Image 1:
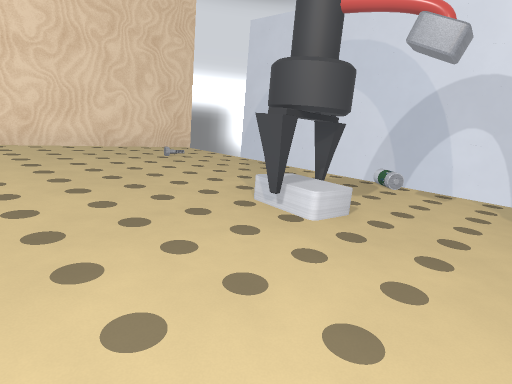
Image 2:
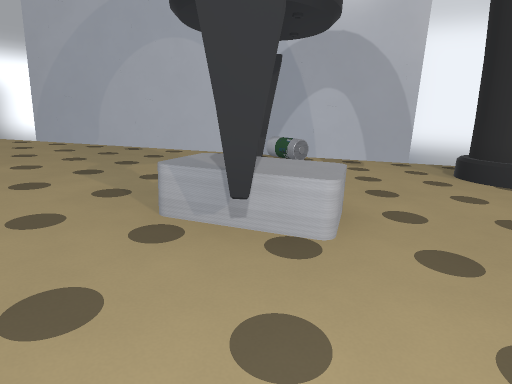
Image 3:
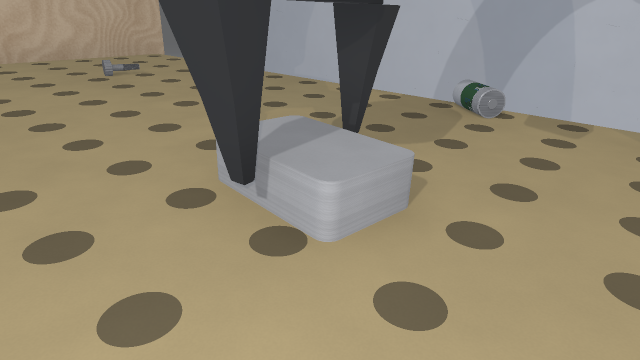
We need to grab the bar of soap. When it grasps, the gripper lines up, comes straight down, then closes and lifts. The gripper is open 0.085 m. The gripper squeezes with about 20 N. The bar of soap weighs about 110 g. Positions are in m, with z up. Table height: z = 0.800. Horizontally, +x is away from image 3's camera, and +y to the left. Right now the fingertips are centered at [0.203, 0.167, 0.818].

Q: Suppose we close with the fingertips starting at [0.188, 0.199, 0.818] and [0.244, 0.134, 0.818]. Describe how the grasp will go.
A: It's held firmly, and lifts cleanly.
